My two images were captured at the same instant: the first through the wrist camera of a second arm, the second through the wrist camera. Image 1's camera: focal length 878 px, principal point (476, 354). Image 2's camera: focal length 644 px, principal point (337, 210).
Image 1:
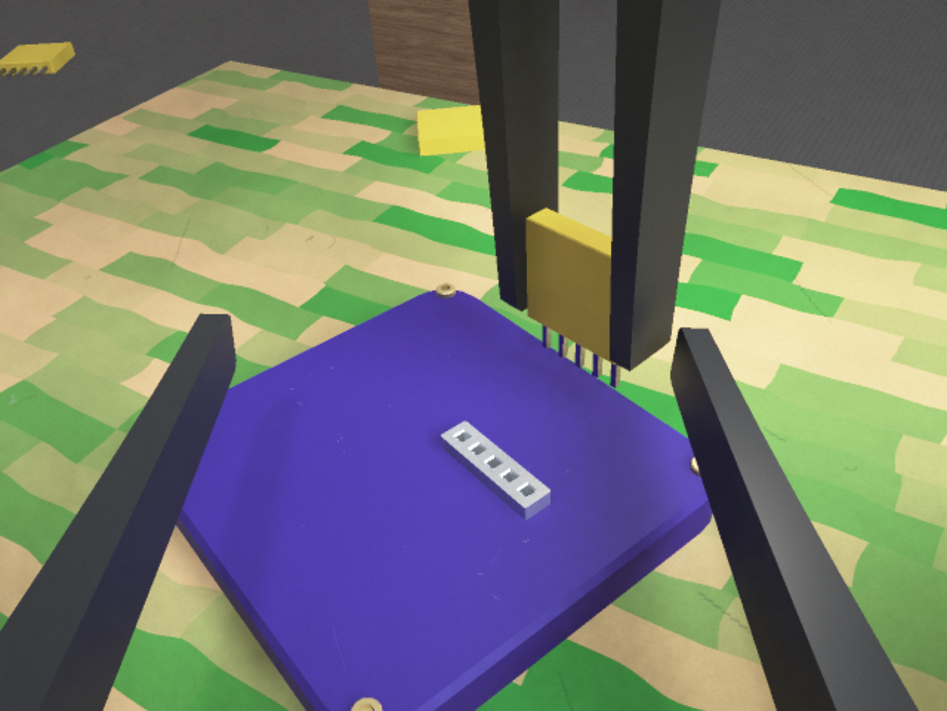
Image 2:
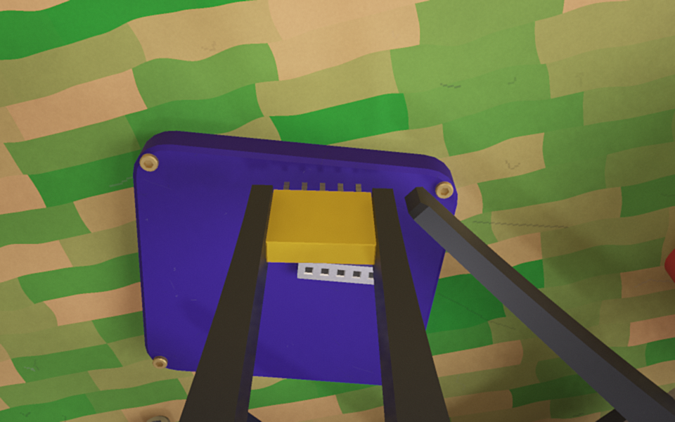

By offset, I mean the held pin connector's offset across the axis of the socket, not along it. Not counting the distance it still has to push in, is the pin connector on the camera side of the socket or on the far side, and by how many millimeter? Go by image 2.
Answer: On the camera side, 33.2 mm.
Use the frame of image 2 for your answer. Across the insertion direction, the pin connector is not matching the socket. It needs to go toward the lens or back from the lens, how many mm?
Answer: Back from the lens, 33.2 mm.
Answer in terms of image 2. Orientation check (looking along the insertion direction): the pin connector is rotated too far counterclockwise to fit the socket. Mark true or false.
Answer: True
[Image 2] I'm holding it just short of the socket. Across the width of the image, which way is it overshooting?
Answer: To the left.
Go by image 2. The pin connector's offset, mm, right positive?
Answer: -5.5 mm
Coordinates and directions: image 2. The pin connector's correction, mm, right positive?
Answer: 5.5 mm
